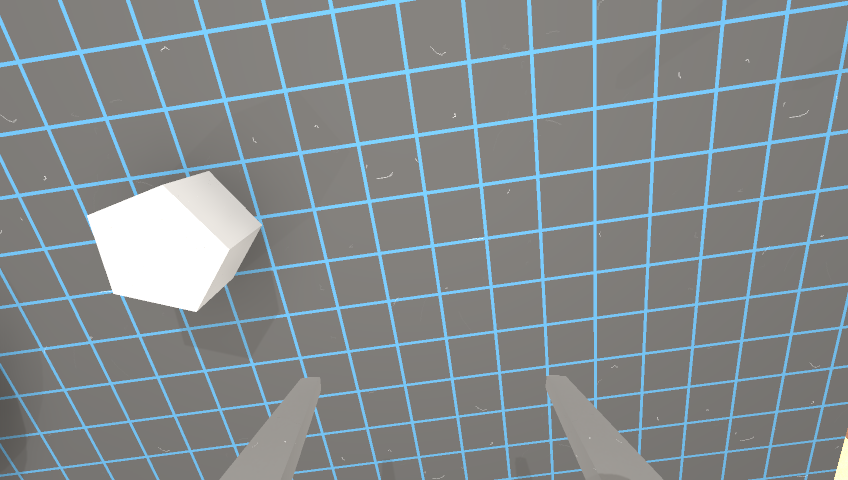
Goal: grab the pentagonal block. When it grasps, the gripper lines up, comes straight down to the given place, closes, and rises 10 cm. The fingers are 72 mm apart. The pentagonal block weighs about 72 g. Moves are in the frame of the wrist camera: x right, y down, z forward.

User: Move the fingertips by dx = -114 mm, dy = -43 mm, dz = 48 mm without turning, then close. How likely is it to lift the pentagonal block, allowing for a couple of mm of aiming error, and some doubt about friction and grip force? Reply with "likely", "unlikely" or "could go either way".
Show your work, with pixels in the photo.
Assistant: Open fingertips: (92, 244) and (256, 244)
Their height above the table: 29 mm
Way in: clear.
The fingers overlap it by 8 mm from their tips.
Width at the pads: 54 mm
Once gripped, the pads press on it head-on.
Weight: about 72 g
Center of mass: (182, 239), 3 mm horizontally from the middle of where it's gripped
The pads can hold that.
Answer: likely

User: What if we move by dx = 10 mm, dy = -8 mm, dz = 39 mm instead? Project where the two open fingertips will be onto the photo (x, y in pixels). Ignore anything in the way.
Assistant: (369, 329) and (540, 328)

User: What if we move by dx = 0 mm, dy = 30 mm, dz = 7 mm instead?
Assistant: (325, 464) and (539, 461)

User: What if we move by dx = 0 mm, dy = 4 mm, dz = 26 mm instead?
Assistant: (338, 368) and (524, 367)

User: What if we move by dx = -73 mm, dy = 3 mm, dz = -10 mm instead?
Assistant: (60, 407) and (308, 405)

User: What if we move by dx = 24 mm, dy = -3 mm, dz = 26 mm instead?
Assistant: (399, 349) and (586, 348)

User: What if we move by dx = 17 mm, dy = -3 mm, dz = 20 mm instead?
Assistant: (382, 354) and (575, 352)

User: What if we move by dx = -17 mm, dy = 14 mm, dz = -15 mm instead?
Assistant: (244, 454) and (502, 451)

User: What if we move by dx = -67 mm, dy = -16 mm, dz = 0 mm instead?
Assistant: (109, 331) and (336, 330)
